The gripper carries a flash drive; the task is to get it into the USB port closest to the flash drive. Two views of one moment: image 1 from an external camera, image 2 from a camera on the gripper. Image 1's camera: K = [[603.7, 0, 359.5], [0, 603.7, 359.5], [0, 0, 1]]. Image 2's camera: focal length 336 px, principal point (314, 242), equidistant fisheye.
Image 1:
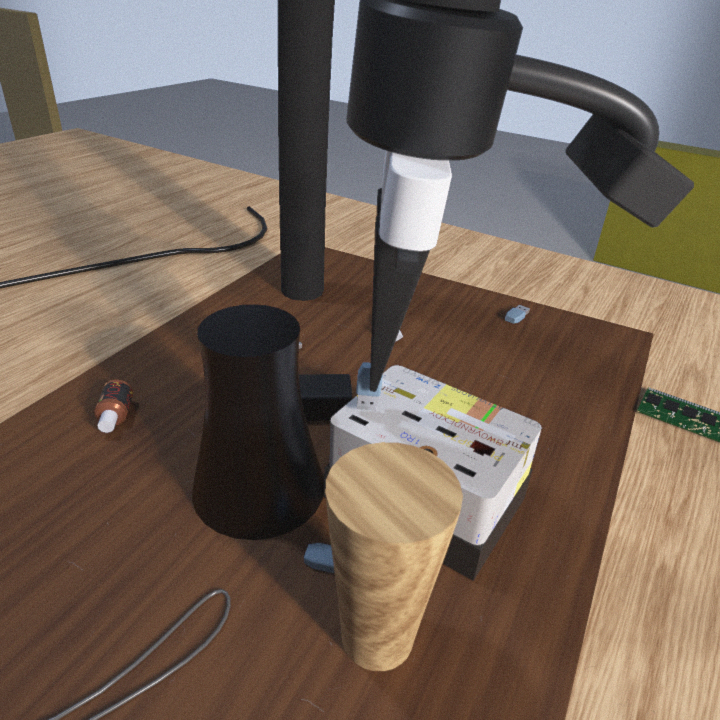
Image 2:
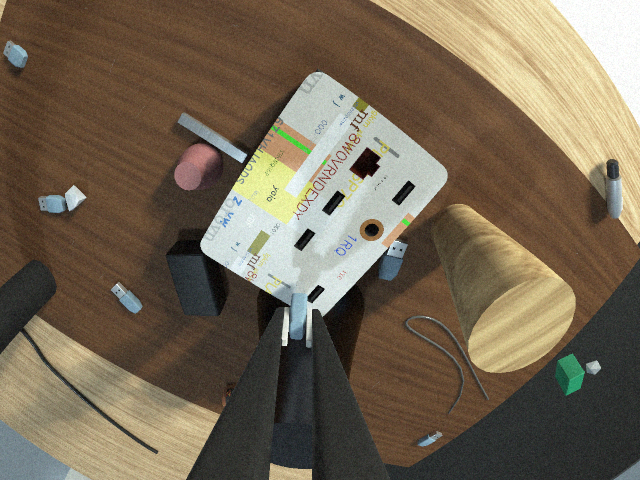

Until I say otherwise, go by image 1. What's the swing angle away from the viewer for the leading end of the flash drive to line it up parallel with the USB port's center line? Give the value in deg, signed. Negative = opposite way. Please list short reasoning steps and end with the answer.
If it were straight, the flash drive would be seen about 52° from end-on
It's seen about 51° from end-on
Its rear end leans 52 - 51 = 1° toward the viewer, so its leading end points away from the viewer
Final answer: -1
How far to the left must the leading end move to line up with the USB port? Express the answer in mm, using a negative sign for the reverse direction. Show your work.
Leading end at (366, 407), USB port at (358, 420)
Gap along the axis ≈ 3.9 mm
Pushed straight in, it lands at (366, 412)
Its miss has a component of 7.0 px to the right
Scale that way ≈ 1.66 px/mm
Offset = 7.0 / 1.66 = 4.2 mm
Final answer: +4.2
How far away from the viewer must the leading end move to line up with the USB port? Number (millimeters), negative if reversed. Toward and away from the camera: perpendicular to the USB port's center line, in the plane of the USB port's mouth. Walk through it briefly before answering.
Image 1: leading end at (366, 407), USB port at (358, 420)
Image 2: leading end at (300, 290), USB port at (314, 294)
Let g be the gap along the axis, d the offset away from image 1's camera, and s the offset to the right in image 1
s ≈ 4.2 mm
In image 1 it looks 7.7 mm out along the axis: 0.77 g + 0.64 d = 7.7
In image 2 it looks -7.5 mm across the axis (right is positive): -1.0 d + 0.01 s = -7.5
Solving: g = 3.7 mm, d = 7.5 mm
Final answer: -7.5
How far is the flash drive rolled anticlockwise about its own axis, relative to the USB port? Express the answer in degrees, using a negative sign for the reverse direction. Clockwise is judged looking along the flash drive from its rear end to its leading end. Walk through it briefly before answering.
Across its leading end, its midline runs from (356, 406) to (376, 408)
Matched to the USB port, that would run from (358, 403) to (374, 411)
So it's rolled about 32° anticlockwise
Final answer: +32
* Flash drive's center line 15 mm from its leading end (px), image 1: (368, 388)
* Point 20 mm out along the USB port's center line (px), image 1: (360, 393)
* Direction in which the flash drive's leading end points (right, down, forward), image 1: [-0.08, 0.82, 0.57]
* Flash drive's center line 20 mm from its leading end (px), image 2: (298, 314)
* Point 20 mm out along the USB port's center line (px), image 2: (313, 318)
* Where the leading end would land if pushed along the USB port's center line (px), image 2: (301, 286)
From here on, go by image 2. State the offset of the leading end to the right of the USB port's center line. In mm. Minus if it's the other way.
-7.6
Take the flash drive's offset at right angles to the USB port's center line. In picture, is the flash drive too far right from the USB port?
No
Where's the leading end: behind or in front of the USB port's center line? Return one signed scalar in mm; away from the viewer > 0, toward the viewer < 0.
-4.0
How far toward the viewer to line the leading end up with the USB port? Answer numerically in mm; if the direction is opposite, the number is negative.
-4.0
